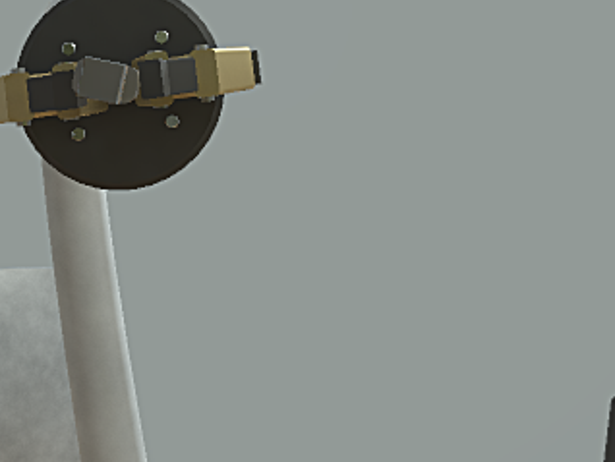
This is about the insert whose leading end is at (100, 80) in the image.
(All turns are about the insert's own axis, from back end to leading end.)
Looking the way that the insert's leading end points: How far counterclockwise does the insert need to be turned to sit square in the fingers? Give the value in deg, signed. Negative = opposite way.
-19.1
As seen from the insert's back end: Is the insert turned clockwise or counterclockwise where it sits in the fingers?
counterclockwise
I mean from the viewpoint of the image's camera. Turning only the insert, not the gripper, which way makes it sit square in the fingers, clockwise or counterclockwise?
counterclockwise
